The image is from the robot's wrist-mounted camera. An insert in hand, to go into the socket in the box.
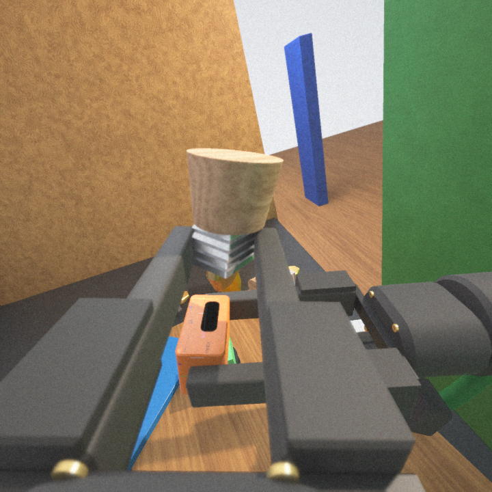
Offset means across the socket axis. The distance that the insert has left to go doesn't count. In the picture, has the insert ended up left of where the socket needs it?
No
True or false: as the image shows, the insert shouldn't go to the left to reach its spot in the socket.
False
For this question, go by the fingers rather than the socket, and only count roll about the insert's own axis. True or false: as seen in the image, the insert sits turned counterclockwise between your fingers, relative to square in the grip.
False
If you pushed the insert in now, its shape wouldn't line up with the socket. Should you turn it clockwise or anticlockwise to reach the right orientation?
Turn it anticlockwise.
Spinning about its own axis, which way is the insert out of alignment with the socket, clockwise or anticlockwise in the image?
It's out clockwise.
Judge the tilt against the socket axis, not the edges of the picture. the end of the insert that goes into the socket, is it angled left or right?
left
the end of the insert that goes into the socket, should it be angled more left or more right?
right
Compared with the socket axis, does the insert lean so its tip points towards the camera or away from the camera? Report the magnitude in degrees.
Towards, 1°
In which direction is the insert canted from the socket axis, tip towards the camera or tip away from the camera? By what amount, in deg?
Towards, 1°
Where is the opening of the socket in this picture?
(210, 315)
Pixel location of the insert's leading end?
(223, 286)
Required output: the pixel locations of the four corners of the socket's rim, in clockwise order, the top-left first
(205, 301), (220, 301), (216, 332), (199, 331)
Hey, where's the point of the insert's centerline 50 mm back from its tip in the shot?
(230, 215)
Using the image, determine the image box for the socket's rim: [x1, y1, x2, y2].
[199, 301, 220, 332]
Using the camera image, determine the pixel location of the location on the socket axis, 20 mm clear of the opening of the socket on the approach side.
(209, 292)
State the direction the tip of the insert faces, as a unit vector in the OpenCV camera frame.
[-0.11, 0.90, 0.41]
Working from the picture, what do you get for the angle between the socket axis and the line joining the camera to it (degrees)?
49°
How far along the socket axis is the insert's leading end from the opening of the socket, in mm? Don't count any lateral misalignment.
26 mm
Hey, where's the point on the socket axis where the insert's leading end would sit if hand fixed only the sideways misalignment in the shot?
(209, 285)
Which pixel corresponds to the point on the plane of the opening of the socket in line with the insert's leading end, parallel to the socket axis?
(224, 315)
